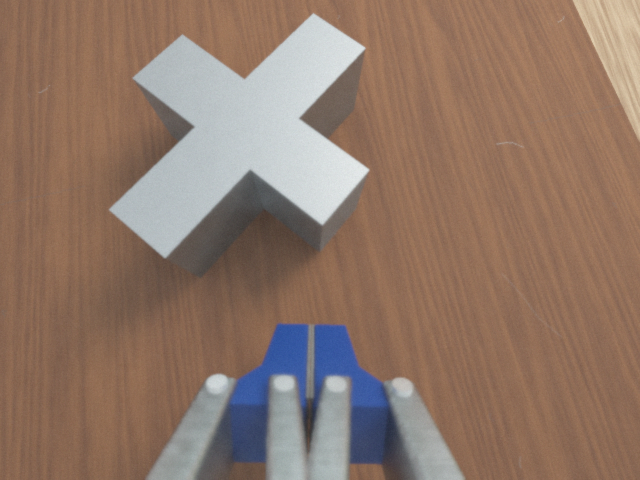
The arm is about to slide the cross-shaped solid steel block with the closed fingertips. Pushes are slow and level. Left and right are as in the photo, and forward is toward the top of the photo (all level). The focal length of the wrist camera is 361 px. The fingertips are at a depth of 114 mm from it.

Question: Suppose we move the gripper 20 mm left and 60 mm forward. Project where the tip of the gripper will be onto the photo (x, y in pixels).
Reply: (257, 171)

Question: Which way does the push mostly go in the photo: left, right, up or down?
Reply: up

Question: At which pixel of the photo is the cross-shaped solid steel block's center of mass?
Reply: (255, 150)

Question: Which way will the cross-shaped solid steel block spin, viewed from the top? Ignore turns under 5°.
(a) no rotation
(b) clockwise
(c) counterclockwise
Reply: a

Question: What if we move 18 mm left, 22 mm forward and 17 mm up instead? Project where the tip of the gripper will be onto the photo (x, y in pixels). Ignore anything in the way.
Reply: (248, 267)

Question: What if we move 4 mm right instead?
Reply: (322, 347)

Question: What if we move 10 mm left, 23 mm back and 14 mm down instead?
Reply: (280, 417)
